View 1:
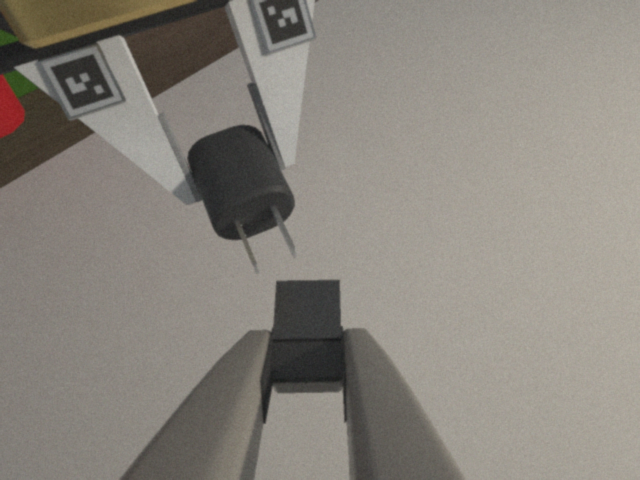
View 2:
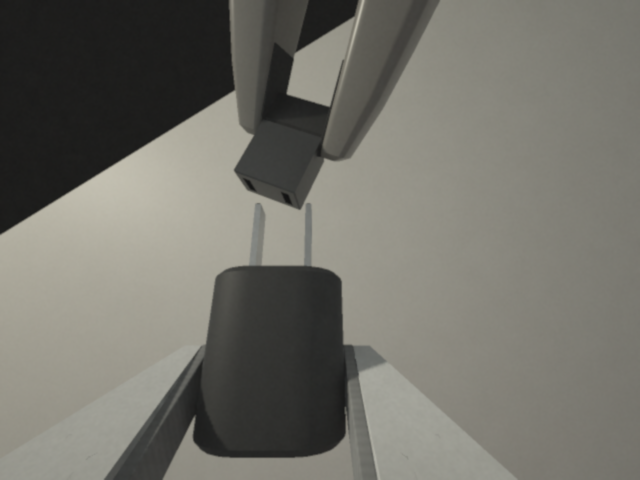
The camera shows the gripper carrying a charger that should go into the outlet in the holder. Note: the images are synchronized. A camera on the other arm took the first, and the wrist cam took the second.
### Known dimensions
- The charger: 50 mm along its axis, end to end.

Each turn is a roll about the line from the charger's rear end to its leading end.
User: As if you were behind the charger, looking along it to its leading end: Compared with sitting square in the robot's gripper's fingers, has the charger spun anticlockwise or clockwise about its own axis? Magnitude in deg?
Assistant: 0°
